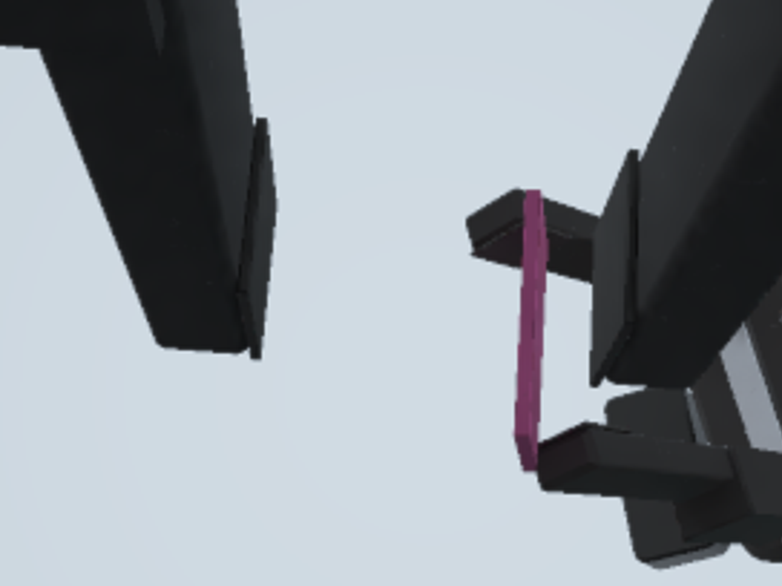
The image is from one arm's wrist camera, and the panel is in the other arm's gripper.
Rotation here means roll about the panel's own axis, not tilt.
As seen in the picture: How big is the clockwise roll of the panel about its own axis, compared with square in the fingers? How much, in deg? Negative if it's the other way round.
18
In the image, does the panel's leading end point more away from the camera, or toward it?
toward
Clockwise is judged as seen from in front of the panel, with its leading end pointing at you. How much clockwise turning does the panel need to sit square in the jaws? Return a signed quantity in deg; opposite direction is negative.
-18
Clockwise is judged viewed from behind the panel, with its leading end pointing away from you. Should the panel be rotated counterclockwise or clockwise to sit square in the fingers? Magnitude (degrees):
18° clockwise
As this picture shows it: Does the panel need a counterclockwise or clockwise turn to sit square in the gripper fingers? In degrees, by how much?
18° counterclockwise
